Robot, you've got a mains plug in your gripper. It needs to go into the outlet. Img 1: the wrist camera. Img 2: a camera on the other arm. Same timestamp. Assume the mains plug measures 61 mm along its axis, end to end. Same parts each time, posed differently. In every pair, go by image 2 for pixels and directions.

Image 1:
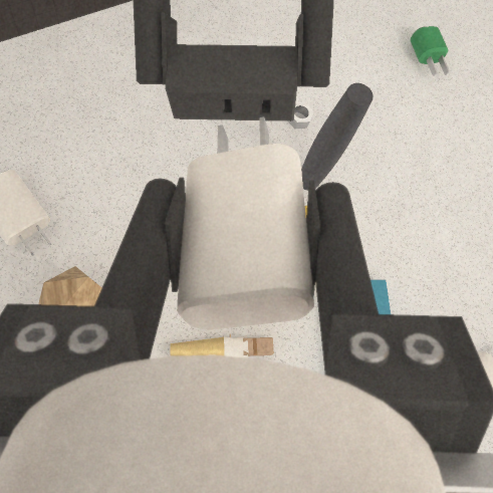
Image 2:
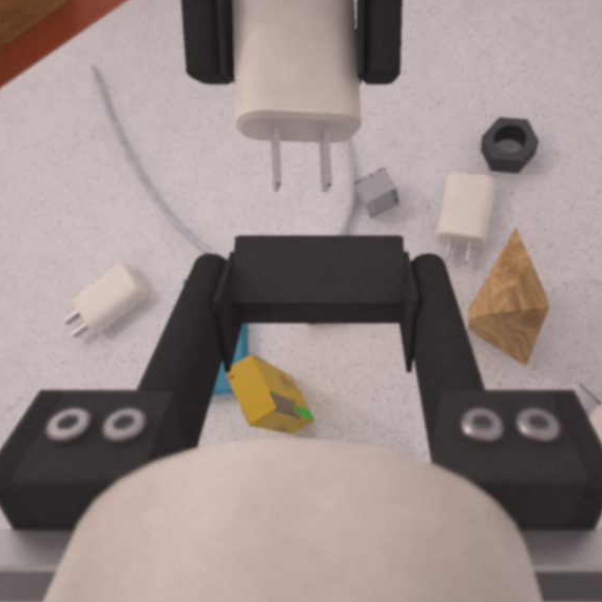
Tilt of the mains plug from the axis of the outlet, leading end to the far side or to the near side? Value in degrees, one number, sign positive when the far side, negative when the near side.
13.3
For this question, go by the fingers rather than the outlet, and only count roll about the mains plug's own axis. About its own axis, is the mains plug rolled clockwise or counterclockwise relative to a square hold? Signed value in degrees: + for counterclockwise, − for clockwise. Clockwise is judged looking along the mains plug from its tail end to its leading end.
12.9
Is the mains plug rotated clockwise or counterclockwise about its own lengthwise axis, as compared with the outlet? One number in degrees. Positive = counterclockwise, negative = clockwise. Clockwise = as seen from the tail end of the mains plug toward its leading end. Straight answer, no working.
12.6
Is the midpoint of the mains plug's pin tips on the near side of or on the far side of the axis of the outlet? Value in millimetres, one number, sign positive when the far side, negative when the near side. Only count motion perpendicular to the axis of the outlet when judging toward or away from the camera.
-7.9
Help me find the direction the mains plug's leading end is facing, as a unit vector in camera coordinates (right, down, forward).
[0.05, 0.99, -0.11]

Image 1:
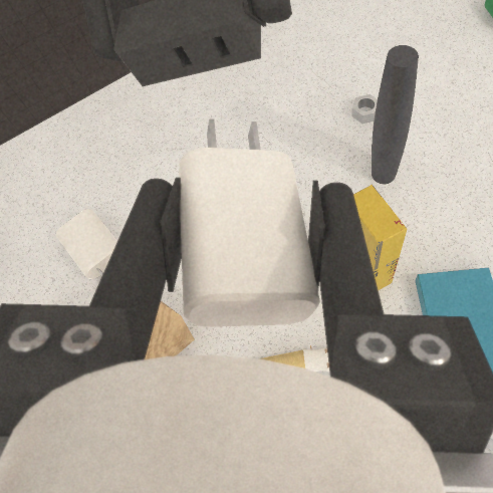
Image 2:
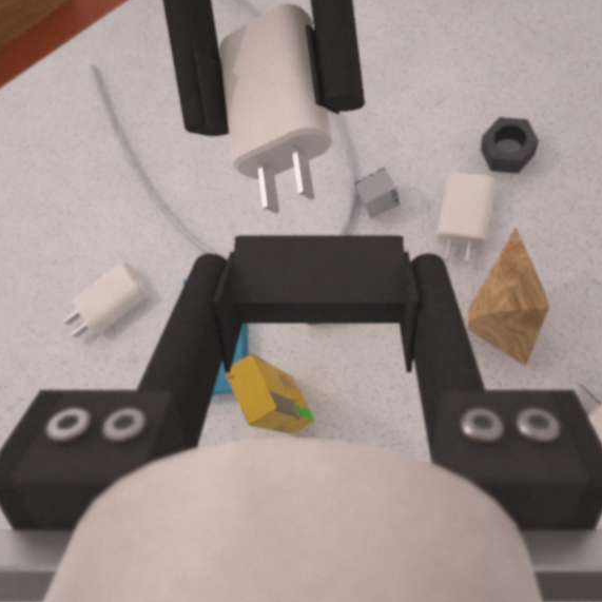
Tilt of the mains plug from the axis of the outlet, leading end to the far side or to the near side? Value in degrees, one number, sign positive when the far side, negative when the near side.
3.9
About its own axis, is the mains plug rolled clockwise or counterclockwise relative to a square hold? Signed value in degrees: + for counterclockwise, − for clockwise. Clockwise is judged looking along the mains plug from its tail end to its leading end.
-11.3
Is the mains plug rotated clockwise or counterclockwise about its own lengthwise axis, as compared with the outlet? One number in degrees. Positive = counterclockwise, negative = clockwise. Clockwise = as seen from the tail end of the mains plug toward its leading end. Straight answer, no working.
-29.7
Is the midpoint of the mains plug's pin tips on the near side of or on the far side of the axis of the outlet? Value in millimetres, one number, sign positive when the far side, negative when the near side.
13.2
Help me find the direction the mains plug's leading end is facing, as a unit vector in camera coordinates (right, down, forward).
[0.15, 0.95, -0.26]
